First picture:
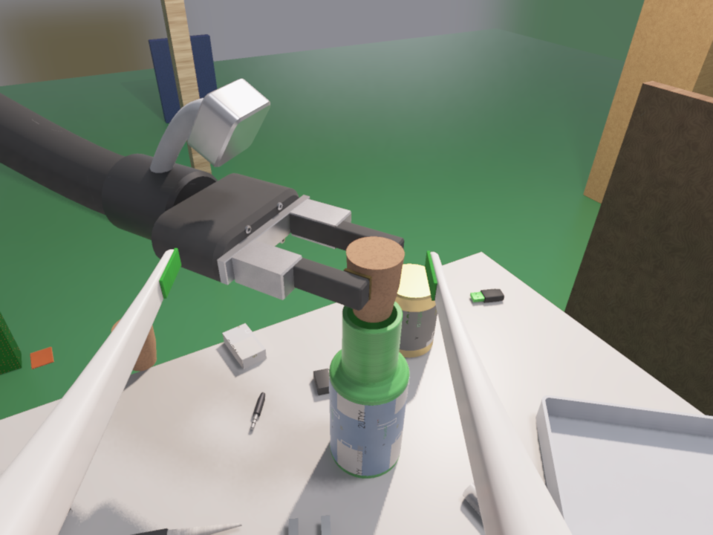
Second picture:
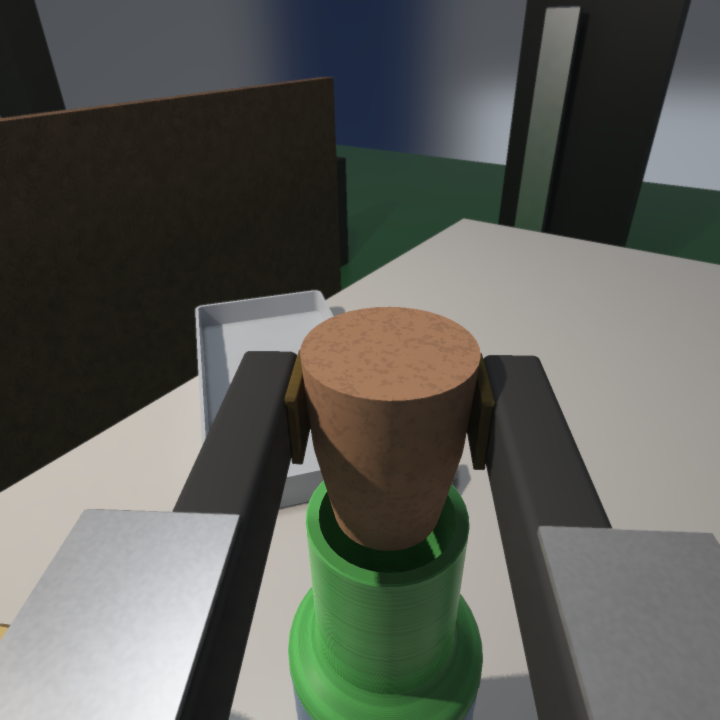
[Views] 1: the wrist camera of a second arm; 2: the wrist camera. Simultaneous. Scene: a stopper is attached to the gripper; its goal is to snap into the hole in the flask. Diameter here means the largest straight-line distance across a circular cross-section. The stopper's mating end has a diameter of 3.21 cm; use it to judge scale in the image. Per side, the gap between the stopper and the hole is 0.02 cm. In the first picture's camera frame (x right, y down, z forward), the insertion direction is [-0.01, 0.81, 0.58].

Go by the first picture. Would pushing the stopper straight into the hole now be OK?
Yes. It's lined up and straight, so guide it straight in.
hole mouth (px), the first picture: (372,312)
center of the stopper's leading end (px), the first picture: (372,309)
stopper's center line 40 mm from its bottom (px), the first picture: (375,257)
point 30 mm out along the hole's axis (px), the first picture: (374,274)
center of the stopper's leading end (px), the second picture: (386,506)
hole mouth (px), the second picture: (386,512)
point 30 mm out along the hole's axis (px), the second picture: (388,413)
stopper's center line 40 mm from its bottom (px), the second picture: (389,364)
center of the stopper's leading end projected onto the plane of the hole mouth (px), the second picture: (386,513)
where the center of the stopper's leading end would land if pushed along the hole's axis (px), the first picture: (372,312)
